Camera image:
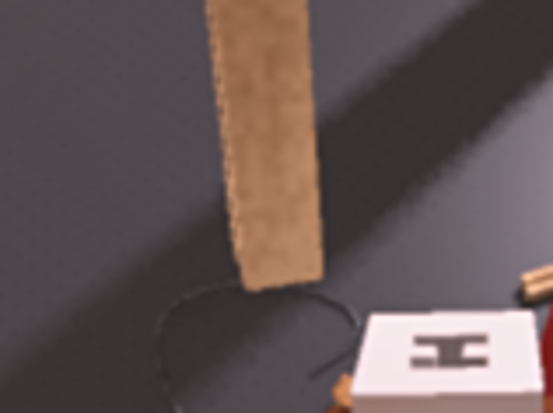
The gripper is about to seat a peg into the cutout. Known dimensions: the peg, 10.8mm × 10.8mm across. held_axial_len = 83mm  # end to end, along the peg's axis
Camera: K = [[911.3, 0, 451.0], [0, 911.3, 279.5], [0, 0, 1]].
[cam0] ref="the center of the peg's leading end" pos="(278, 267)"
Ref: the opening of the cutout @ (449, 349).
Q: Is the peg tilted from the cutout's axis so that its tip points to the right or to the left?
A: left

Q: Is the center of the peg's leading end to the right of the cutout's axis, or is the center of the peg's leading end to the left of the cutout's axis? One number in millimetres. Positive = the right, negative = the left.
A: -23.6

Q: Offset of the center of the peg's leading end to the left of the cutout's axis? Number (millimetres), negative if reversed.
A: 23.6

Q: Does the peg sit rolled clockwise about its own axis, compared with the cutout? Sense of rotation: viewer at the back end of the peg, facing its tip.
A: no

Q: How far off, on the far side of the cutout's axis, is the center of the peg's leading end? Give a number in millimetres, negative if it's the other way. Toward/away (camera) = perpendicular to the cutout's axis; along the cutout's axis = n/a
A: 7.8

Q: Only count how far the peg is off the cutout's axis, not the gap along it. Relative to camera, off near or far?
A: Far

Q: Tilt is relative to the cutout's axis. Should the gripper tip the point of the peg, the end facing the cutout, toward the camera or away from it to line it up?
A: Toward the camera

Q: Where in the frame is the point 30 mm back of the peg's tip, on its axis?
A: (260, 64)

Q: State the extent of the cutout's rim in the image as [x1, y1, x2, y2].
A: [408, 332, 487, 368]

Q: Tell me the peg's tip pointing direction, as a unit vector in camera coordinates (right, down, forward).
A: [-0.02, 0.86, 0.52]

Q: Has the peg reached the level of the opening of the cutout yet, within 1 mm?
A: no

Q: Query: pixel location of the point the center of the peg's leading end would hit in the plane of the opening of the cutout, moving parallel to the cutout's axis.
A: (286, 340)
